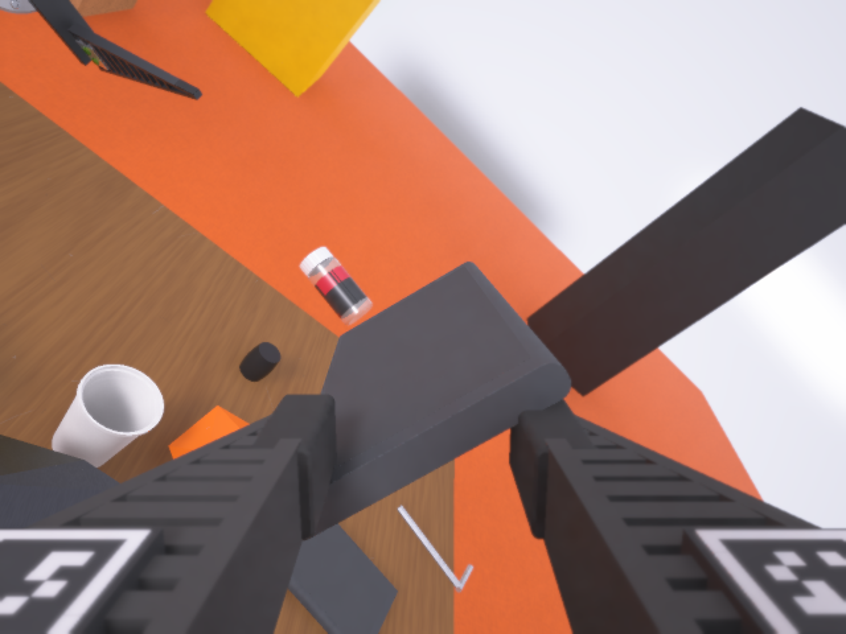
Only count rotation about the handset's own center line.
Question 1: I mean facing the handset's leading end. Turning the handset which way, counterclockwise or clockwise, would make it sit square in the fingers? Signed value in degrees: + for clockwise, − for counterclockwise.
-30

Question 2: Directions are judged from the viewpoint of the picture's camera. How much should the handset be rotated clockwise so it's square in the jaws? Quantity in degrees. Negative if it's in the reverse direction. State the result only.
30

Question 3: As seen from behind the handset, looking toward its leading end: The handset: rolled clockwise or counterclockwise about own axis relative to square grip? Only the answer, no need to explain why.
counterclockwise
